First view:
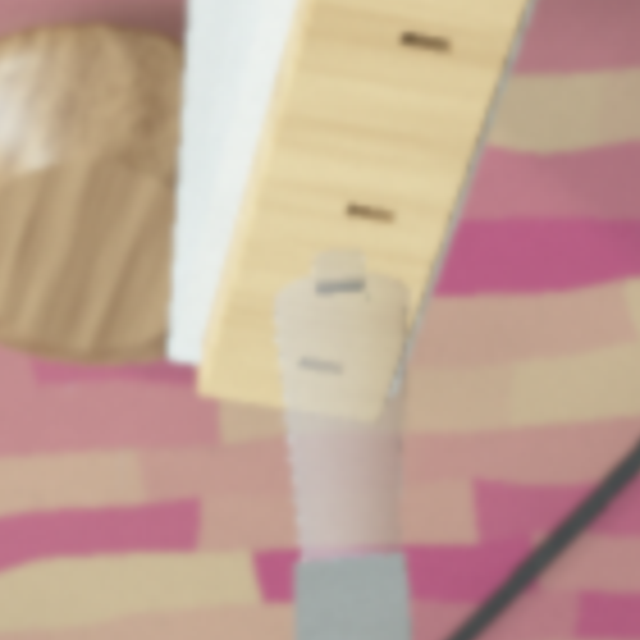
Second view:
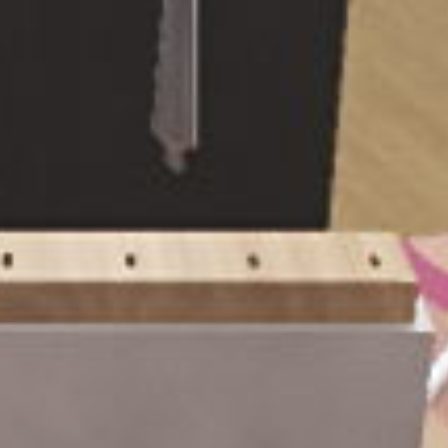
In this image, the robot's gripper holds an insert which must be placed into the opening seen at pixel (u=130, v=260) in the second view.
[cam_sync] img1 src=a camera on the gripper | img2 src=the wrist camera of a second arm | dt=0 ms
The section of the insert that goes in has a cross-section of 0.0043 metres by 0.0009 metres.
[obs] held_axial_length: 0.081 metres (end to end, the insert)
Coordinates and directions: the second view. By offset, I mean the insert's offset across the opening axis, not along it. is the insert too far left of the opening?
no

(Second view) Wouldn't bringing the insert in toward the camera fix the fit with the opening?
Yes

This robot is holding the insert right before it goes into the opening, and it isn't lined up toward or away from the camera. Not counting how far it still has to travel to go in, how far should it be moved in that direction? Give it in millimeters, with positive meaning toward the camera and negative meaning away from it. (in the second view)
+5.6 mm
